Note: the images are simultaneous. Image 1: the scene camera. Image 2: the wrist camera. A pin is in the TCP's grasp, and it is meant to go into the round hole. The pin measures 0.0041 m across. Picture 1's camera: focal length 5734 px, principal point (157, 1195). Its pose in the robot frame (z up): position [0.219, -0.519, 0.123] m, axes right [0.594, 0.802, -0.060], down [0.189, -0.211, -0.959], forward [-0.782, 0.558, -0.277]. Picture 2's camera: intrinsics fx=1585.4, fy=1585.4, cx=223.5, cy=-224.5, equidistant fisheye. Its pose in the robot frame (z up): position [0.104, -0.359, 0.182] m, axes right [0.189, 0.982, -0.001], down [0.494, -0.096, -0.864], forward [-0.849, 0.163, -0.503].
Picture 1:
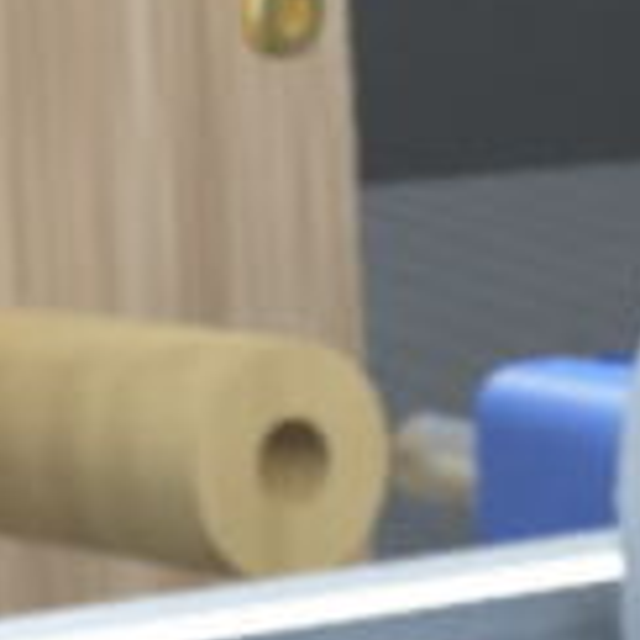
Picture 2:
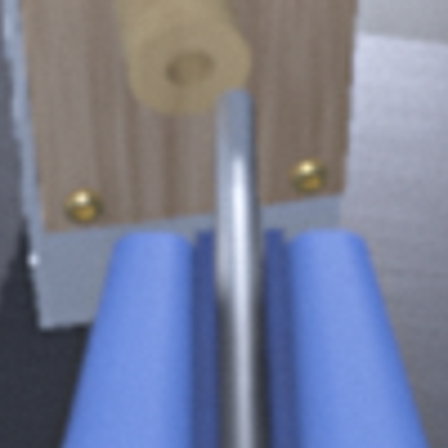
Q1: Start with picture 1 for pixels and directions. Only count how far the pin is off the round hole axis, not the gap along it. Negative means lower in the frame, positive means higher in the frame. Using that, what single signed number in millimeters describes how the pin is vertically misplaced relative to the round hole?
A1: +1.4 mm
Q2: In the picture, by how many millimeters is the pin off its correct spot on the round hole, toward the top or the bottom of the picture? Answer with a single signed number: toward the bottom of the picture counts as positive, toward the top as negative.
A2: -1.4 mm
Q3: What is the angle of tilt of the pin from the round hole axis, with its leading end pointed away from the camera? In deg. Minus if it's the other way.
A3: +10
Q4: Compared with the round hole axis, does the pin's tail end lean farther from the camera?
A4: No
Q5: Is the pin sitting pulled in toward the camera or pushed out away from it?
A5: Pushed out away from the camera, 2.9 mm.
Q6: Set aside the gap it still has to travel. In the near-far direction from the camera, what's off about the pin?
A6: It's too far from the camera.
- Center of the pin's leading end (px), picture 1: (423, 455)
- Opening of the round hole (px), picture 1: (293, 464)
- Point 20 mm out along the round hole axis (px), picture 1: (542, 500)
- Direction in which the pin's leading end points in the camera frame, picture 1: [-0.44, -0.22, 0.87]
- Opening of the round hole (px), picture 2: (190, 69)
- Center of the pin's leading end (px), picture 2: (233, 105)
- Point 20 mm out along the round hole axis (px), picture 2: (227, 207)
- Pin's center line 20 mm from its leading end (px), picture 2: (238, 254)
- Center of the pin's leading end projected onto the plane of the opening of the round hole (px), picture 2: (220, 60)
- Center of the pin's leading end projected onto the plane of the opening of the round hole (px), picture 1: (340, 443)
